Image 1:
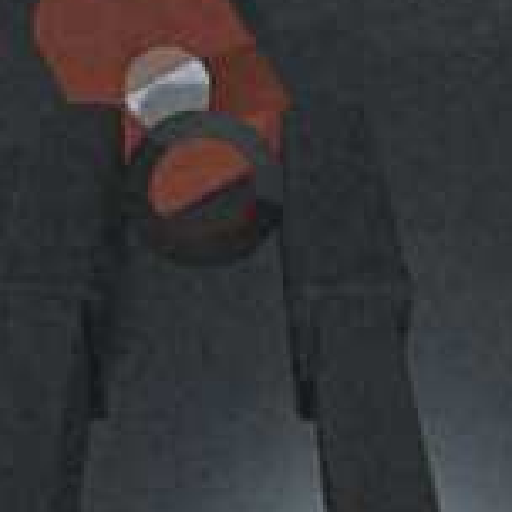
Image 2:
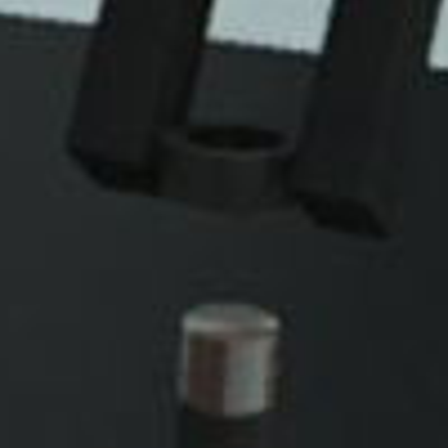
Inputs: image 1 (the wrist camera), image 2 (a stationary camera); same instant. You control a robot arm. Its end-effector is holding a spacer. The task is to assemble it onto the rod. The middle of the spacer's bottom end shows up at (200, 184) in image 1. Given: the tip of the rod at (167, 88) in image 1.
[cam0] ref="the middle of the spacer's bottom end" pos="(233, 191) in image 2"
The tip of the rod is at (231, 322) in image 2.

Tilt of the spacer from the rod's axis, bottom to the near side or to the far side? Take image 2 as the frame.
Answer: near side
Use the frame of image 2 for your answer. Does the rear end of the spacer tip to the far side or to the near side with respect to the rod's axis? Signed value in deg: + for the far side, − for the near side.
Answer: 6.9
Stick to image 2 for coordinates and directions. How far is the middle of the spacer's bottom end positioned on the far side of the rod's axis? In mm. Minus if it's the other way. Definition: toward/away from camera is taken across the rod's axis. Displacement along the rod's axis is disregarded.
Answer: 14
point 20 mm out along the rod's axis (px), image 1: (161, 74)
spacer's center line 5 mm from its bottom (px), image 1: (202, 188)
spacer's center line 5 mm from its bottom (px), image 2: (234, 154)
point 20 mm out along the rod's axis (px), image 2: (242, 178)
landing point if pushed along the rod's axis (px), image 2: (227, 277)
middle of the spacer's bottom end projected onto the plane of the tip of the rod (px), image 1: (200, 183)
